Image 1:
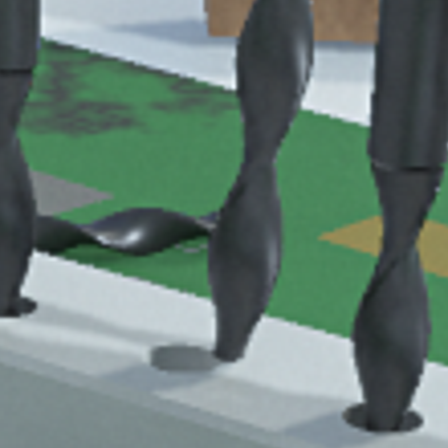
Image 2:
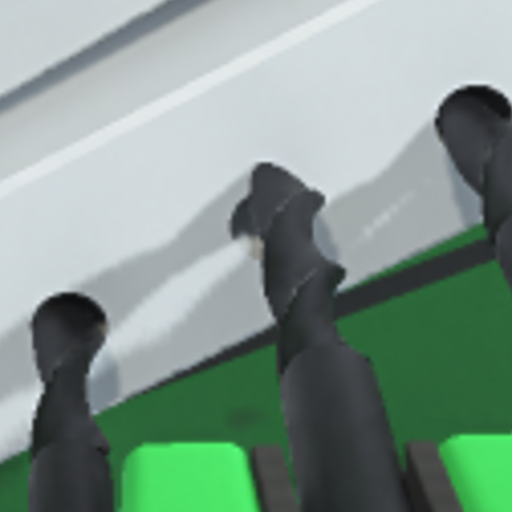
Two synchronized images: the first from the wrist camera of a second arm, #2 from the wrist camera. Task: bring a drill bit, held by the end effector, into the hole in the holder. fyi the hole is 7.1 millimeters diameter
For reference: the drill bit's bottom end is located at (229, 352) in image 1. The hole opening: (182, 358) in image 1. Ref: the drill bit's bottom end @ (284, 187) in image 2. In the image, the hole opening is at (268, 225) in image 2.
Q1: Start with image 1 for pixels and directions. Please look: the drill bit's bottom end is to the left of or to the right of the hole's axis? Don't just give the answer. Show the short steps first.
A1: Leading end at (229, 352), hole at (182, 358)
Gap along the axis ≈ 0.5 mm
Pushed straight in, it lands at (229, 358)
Its miss has a component of 46.3 px to the right
Scale that way ≈ 11.04 px/mm
Offset = 46.3 / 11.04 = 4.2 mm
=> Right

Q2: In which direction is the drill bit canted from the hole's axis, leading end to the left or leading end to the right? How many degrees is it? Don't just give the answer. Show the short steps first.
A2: Leading end at (229, 352)
30 mm back along its center line: (281, 11)
If it were straight, that would be at (249, 14)
The difference has a component of 32.3 px to the right
At about 11.81 px/mm, that's 32.3 / 11.81 = 2.7 mm
Its tail end leans asin(2.7 / 30) = 5° that way, so its leading end points to the left
=> Left, 5 degrees

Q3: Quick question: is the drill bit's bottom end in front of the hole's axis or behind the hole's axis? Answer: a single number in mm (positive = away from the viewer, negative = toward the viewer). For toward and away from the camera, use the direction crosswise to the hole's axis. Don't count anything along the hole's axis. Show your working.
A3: Image 1: leading end at (229, 352), hole at (182, 358)
Image 2: leading end at (284, 187), hole at (268, 225)
Let g be the gap along the axis, d the offset away from image 1's camera, and s the offset to the right in image 1
s ≈ 4.2 mm
In image 1 it looks 0.8 mm out along the axis: 0.93 g + 0.36 d = 0.8
In image 2 it looks 2.1 mm across the axis (right is positive): -0.76 d + 0.65 s = 2.1
Solving: g = 0.5 mm, d = 0.8 mm
=> 0.8

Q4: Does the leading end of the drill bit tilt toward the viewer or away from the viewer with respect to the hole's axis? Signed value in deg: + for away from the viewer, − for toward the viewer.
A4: -5

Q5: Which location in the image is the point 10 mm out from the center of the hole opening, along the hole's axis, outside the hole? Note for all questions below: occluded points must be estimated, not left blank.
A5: (188, 251)

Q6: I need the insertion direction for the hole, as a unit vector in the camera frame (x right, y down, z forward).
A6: [-0.05, 0.86, 0.51]

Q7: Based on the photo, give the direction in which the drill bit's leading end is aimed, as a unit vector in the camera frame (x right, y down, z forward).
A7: [-0.14, 0.89, 0.43]

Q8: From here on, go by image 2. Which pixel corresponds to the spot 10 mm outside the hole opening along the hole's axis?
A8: (281, 281)

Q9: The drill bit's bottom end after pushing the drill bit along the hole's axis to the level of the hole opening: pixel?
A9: (283, 184)

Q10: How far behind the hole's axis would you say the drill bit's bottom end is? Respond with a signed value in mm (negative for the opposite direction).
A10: -3.7
